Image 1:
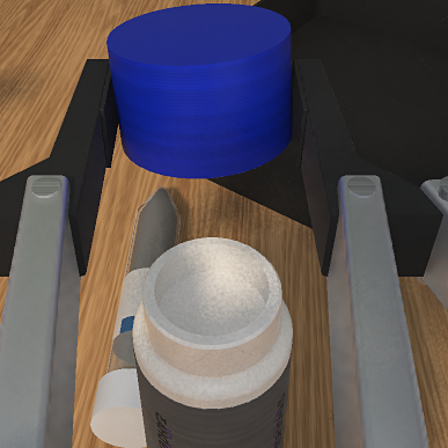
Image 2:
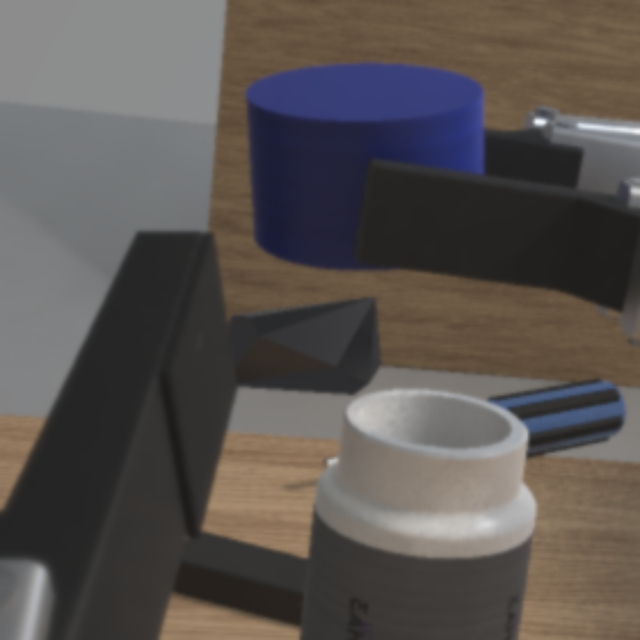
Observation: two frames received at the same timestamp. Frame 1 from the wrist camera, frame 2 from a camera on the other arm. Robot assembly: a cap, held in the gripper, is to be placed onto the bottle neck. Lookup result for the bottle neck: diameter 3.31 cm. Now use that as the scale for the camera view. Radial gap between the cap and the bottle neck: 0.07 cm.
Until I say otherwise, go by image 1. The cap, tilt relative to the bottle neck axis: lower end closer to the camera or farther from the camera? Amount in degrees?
Closer, 8°
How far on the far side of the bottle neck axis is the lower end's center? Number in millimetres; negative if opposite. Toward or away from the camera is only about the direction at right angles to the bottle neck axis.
15.6
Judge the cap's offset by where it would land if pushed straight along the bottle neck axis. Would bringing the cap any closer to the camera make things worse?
No
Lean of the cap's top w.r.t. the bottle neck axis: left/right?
Left
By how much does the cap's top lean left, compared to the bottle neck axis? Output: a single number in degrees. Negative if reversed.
3
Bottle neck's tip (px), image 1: (211, 286)
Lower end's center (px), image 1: (206, 133)
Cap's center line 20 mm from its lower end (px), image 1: (200, 51)
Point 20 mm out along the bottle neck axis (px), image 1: (210, 225)
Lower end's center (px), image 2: (369, 233)
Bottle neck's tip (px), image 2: (436, 420)
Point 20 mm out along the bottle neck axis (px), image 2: (449, 313)
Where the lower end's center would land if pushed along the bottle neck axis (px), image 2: (349, 417)
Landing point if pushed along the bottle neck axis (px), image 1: (209, 238)
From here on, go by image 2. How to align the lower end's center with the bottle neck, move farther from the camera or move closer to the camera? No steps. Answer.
Farther
